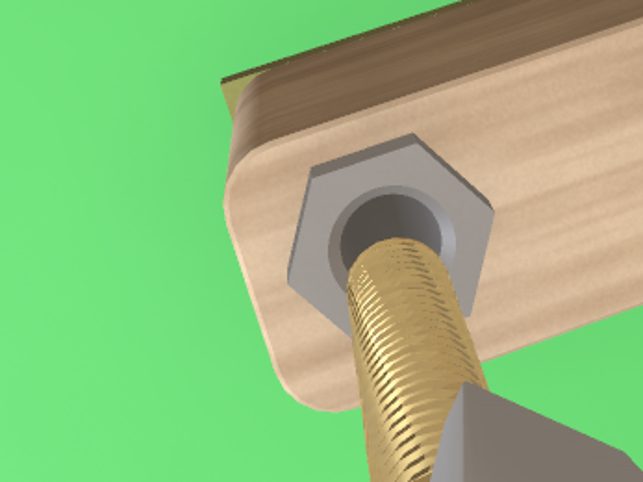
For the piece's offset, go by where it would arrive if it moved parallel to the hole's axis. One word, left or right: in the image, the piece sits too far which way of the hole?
left
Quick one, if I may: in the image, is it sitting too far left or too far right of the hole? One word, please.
left
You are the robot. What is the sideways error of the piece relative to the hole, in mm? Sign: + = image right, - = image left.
-1 mm
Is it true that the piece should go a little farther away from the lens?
No
